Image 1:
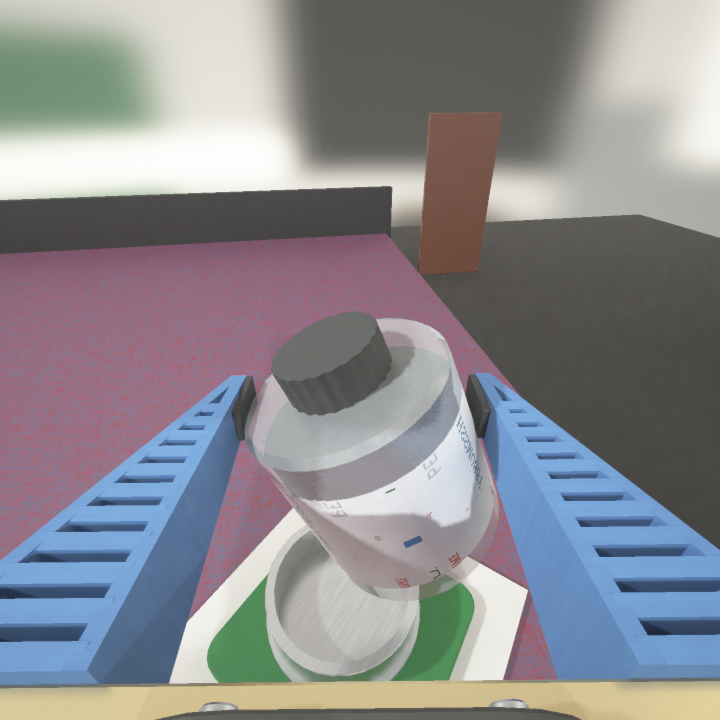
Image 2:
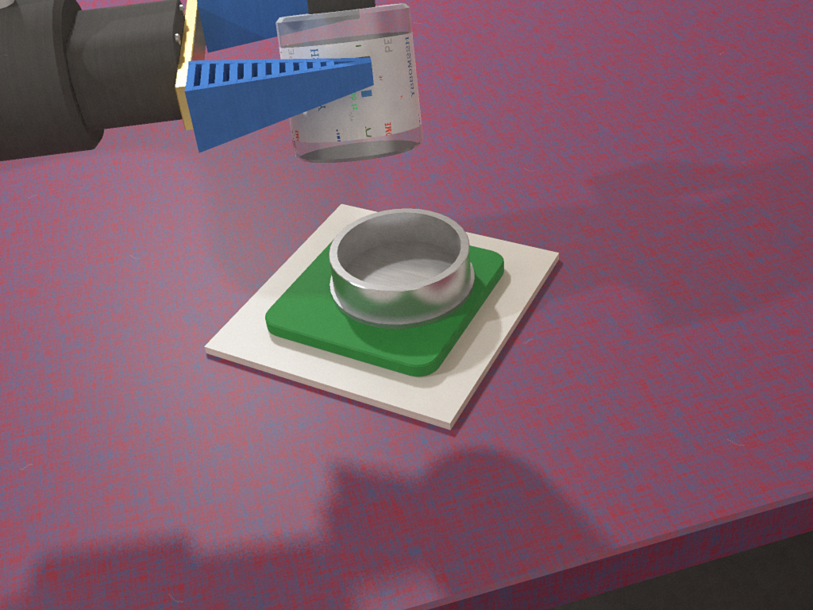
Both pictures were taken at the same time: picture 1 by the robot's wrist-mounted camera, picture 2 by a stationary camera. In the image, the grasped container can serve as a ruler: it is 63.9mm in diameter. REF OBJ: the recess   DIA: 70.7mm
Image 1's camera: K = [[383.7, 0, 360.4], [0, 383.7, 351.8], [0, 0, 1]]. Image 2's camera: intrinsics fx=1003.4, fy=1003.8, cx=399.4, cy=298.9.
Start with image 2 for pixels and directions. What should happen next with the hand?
Swing the grasped container's upper end 21° towards the camera, pivoting on its leading end. Shift the grasped container 15.4 mm right and 29.9 mm away from the camera. Then push it straight in.
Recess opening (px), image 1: [342, 581]
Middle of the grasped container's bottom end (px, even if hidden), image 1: [411, 510]
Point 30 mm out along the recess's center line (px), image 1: [340, 548]
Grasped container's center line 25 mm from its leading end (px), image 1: [388, 468]
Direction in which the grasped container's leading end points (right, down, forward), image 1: [0.37, 0.79, 0.49]
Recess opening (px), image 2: [398, 247]
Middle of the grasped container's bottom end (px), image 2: [359, 151]
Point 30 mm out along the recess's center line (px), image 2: [394, 203]
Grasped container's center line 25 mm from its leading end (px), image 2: [353, 100]
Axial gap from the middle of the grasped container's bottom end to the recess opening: 81.9 mm
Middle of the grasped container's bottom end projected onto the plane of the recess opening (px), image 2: [374, 282]
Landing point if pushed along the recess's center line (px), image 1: [400, 615]

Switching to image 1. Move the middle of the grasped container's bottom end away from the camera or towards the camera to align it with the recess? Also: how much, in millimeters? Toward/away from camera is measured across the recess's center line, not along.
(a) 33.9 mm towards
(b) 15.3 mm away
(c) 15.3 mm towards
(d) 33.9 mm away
b
